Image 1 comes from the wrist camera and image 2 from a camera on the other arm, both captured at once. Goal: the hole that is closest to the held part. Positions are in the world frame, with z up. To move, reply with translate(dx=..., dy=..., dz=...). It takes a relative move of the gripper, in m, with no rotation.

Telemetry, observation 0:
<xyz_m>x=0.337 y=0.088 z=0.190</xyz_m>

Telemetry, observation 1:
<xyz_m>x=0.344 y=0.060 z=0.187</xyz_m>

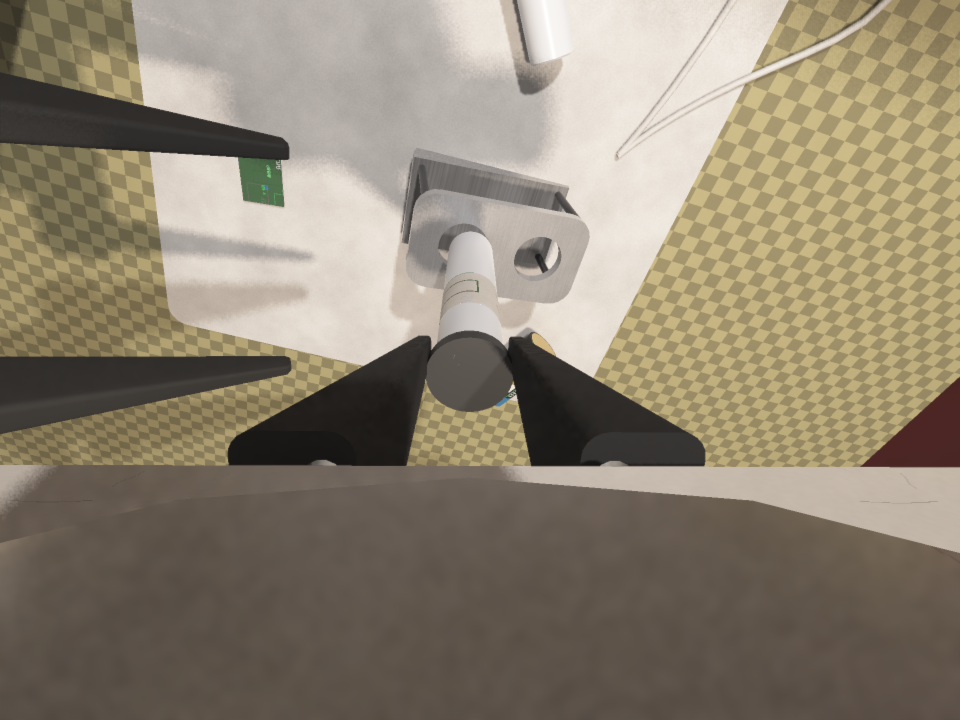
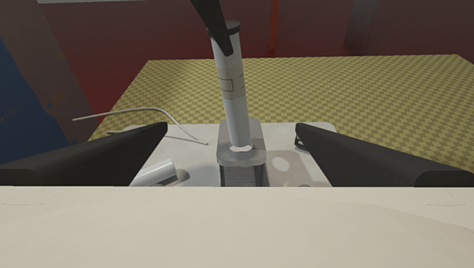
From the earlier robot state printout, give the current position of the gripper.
x=0.344 y=0.060 z=0.187
